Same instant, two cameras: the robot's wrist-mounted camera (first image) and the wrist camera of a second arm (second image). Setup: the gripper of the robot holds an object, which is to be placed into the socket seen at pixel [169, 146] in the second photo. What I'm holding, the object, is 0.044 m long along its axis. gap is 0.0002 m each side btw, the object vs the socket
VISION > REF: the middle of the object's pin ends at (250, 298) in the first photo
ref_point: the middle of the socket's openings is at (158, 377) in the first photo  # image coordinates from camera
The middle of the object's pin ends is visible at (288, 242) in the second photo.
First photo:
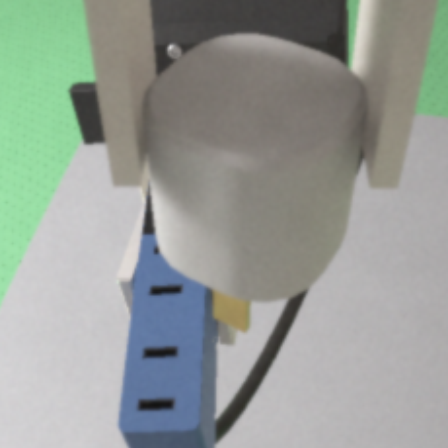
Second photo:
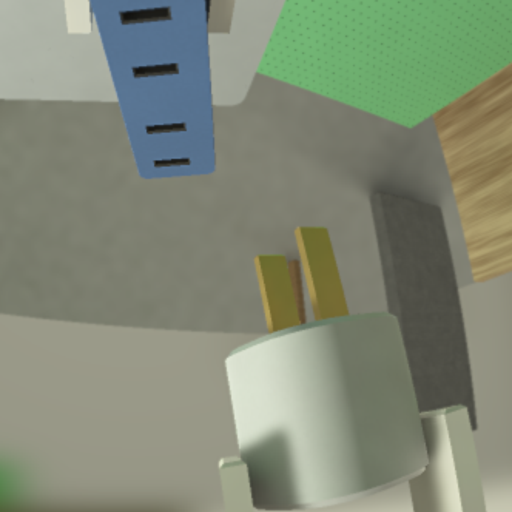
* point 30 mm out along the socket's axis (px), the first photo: (125, 280)
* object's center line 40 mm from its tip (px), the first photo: (255, 115)
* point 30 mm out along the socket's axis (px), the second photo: (175, 291)
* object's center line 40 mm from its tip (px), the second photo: (335, 465)
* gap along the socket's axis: 22.7 mm
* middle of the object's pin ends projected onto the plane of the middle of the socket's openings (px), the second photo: (272, 136)
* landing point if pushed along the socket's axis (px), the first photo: (260, 370)
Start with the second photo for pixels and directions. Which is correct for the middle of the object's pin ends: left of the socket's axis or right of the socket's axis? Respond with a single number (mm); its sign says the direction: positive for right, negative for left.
20.8
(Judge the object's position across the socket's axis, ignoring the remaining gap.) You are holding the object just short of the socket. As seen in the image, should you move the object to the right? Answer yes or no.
No
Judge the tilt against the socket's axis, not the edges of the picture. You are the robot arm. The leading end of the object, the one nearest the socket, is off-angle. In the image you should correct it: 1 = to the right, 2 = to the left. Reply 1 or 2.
1
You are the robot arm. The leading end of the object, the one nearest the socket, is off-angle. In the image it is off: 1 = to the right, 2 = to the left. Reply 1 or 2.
2
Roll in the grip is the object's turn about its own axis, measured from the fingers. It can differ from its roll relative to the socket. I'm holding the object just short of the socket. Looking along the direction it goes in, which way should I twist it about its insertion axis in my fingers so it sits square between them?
Counterclockwise
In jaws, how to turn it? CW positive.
-30°
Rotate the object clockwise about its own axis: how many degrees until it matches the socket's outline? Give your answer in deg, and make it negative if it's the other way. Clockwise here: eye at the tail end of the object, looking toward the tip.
-30
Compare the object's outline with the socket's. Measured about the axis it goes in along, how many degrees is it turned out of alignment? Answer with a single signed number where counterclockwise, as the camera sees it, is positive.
-30 degrees
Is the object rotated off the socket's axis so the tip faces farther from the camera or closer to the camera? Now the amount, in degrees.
closer, 3 deg
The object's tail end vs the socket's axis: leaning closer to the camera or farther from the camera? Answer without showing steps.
farther
